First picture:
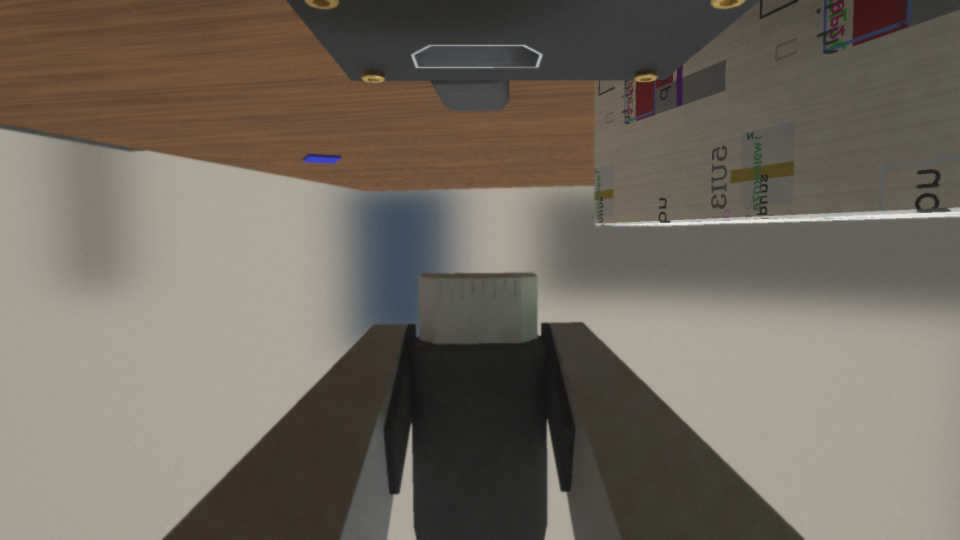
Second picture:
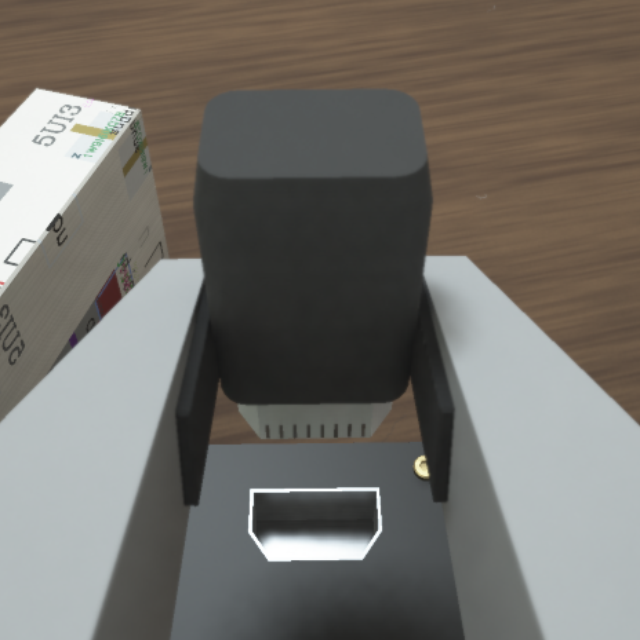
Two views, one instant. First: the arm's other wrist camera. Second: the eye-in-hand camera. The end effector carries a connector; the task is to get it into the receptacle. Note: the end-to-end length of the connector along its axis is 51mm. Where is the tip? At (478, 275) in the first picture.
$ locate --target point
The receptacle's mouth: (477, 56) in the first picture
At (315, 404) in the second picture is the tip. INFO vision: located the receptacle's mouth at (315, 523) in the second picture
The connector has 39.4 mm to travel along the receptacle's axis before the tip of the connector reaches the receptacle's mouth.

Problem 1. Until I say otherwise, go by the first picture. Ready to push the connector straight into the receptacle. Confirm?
Yes. It's lined up and straight, so push it straight in.
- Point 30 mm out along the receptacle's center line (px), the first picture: (478, 223)
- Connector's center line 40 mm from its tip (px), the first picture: (480, 487)
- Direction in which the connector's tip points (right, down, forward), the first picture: [-0.01, -1.00, -0.06]
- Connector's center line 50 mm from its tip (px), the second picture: (312, 137)
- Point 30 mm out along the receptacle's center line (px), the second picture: (314, 437)
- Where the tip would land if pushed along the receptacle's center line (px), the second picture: (315, 523)
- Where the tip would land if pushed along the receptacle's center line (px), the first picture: (476, 56)
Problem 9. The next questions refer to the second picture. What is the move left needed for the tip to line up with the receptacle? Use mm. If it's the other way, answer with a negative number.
0.1
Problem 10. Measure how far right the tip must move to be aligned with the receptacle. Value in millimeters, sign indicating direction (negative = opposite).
-0.1
